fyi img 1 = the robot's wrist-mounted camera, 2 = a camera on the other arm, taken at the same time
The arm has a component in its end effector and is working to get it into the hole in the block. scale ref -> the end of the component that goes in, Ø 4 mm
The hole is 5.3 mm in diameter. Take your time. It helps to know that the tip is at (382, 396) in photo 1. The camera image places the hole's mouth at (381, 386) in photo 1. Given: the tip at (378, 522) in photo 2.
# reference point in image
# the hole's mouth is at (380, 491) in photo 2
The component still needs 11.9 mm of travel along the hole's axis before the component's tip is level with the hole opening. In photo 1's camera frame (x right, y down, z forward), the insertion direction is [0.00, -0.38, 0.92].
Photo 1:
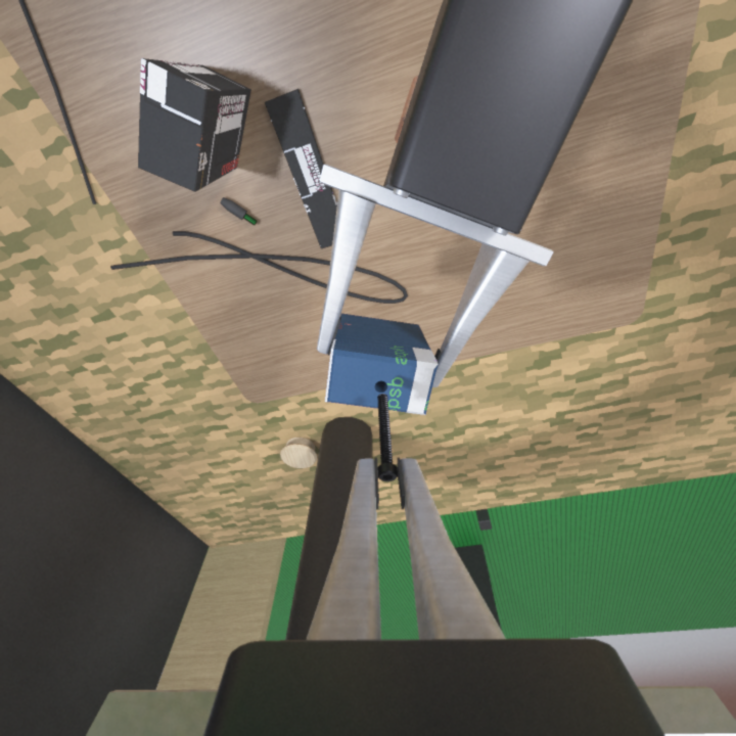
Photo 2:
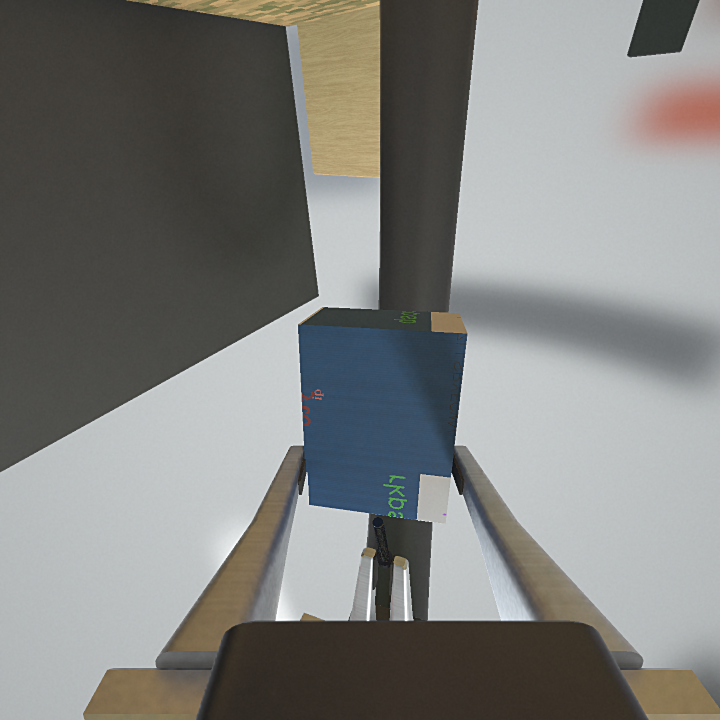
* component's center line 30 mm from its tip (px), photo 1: (387, 468)
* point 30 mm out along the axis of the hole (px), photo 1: (384, 426)
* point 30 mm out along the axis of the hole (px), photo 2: (377, 557)
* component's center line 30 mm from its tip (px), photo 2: (384, 557)
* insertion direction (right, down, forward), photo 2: [0.01, -0.94, -0.34]
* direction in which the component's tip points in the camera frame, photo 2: [-0.12, -0.76, -0.63]
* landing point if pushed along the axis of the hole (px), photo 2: (378, 494)
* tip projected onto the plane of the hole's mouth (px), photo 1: (381, 383)
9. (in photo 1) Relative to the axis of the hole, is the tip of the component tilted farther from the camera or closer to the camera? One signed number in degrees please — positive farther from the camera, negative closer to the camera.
-21
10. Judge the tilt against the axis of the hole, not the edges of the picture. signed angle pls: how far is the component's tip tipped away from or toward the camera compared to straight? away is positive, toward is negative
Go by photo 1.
-21°
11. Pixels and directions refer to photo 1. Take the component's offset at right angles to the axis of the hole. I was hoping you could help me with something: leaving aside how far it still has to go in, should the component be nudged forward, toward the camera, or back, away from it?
back
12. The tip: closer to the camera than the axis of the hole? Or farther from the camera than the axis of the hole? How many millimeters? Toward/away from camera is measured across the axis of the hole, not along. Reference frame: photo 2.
closer, 1.6 mm
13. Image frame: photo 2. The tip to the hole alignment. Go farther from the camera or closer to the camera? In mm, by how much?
farther, 1.6 mm
